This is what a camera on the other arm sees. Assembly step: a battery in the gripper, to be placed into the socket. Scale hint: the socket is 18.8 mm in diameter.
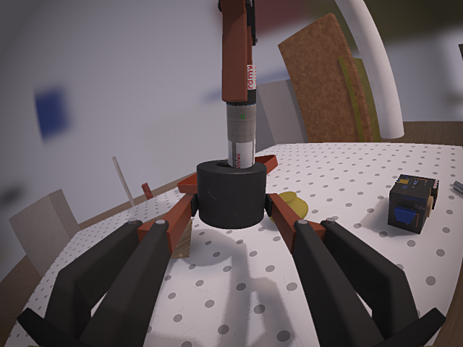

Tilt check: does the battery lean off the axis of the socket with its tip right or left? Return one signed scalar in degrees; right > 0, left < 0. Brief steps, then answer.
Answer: Tip at (241, 162)
30 mm back along its center line: (241, 120)
If it were straight, that would be at (242, 119)
The difference has a component of 1.2 px left
At about 1.53 px/mm, that's 1.2 / 1.53 = 0.8 mm
Its back end leans asin(0.8 / 30) = 2° that way, so its tip points right
Answer: 2

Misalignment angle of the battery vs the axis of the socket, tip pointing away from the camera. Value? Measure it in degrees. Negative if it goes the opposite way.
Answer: 18
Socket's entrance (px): (230, 164)
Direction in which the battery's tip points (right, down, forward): [0.03, 0.85, 0.52]
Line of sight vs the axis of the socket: 79°
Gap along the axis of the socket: 2.8 mm
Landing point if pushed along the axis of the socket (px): (241, 166)
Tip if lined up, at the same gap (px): (230, 160)
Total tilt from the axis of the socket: 18°
